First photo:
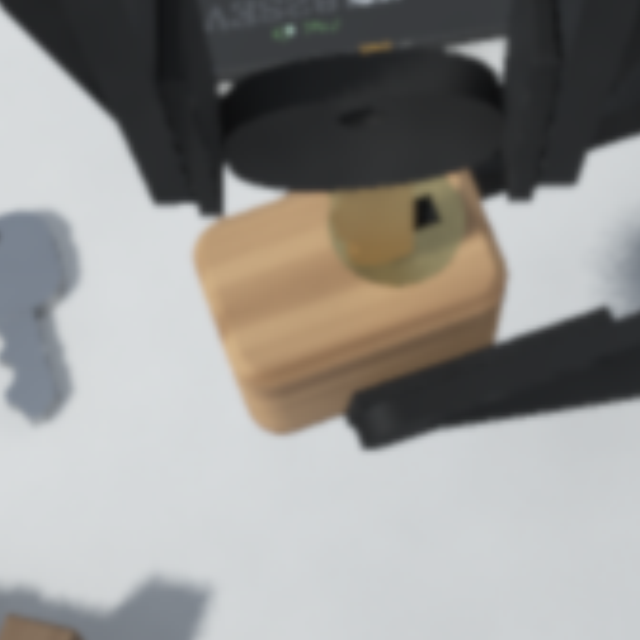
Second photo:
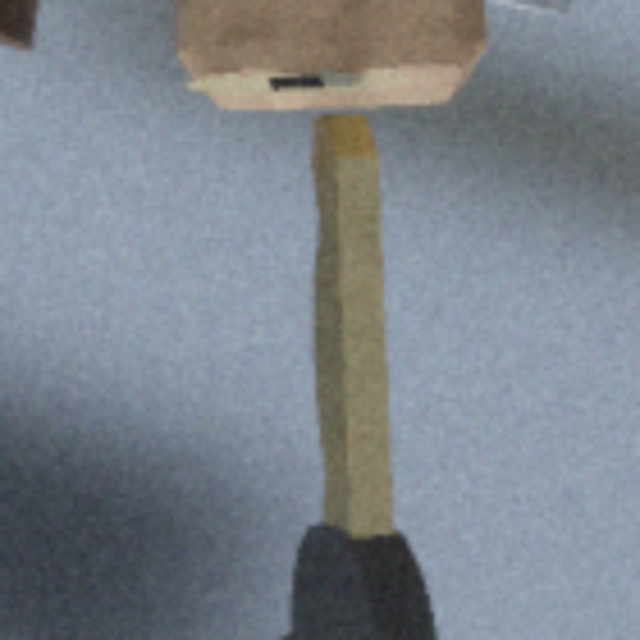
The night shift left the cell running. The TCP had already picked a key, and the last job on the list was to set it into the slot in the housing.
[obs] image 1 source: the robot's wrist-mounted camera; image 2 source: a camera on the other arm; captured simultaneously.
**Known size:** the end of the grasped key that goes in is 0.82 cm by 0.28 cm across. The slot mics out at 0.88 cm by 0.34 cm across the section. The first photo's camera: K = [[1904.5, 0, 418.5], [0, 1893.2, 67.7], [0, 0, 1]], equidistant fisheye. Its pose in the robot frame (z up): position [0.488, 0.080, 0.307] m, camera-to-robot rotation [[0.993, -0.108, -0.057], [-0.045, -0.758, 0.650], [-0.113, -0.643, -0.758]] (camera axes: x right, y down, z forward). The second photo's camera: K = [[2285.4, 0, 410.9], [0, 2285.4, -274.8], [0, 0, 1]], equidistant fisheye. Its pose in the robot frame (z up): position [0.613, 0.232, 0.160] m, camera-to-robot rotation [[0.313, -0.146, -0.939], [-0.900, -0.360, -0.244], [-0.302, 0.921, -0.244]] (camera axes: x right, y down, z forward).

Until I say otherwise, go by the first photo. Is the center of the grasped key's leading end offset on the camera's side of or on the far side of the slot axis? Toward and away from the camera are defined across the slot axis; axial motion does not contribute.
Camera's side
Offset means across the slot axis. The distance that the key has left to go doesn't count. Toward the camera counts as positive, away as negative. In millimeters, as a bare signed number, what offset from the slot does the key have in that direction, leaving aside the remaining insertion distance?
3.7
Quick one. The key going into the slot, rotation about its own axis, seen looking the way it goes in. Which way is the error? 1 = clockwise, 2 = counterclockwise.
1
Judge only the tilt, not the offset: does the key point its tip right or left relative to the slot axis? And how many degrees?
0.2° right
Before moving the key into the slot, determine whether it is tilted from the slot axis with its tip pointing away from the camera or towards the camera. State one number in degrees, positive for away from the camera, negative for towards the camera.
0.4
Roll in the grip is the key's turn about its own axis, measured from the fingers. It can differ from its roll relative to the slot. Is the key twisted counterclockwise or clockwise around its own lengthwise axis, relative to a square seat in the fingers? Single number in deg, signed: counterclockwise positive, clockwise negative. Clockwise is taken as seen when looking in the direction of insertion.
3.1
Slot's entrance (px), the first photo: (396, 221)
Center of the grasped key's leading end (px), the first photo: (370, 251)
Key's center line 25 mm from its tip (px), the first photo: (365, 175)
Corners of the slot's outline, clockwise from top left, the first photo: (350, 221), (430, 192), (442, 221), (361, 250)
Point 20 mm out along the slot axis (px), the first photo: (395, 158)
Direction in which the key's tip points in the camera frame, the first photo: [-0.01, 0.37, 0.93]
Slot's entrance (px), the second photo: (296, 82)
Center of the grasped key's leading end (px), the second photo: (339, 115)
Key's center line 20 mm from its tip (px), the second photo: (351, 421)
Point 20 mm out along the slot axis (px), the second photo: (306, 397)
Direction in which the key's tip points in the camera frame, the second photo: [-0.04, -0.97, 0.24]
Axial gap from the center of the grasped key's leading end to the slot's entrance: 1.9 mm
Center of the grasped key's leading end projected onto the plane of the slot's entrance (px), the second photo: (338, 86)
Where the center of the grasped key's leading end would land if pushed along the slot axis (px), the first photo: (371, 256)
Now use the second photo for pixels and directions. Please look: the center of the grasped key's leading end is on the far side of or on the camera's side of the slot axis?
Far side
